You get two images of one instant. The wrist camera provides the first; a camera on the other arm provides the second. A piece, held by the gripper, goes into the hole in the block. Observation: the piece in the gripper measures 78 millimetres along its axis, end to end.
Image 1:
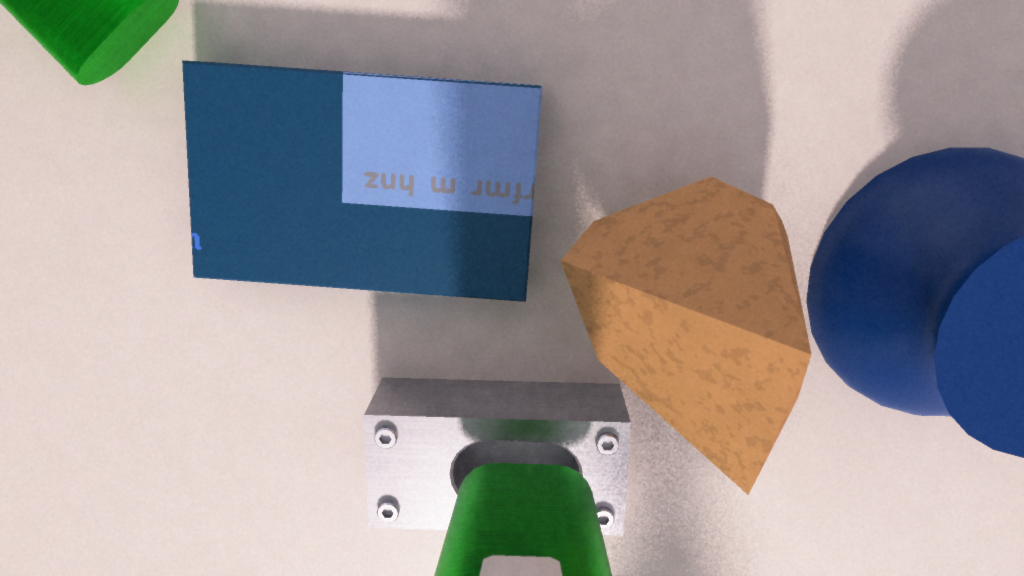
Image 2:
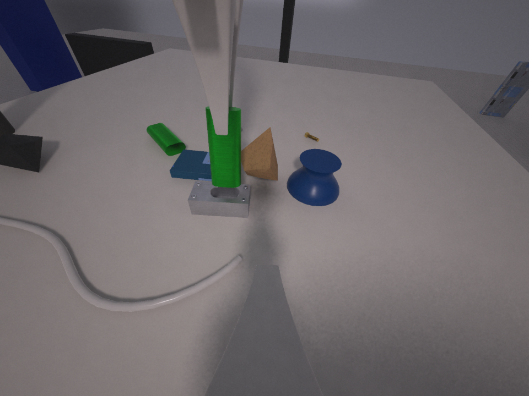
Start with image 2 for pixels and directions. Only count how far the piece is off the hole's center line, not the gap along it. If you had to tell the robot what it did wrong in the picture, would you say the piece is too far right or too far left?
I'd say it's too far right.

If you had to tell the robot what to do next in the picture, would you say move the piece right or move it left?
I'd say move it left.

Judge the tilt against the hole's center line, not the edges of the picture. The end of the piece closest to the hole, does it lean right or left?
It leans left.

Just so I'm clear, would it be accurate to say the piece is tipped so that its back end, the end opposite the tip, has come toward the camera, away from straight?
No

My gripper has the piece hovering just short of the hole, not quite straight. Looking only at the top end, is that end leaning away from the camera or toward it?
Away from the camera.

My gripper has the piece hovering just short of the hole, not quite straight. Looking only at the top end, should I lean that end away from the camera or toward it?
Toward the camera.
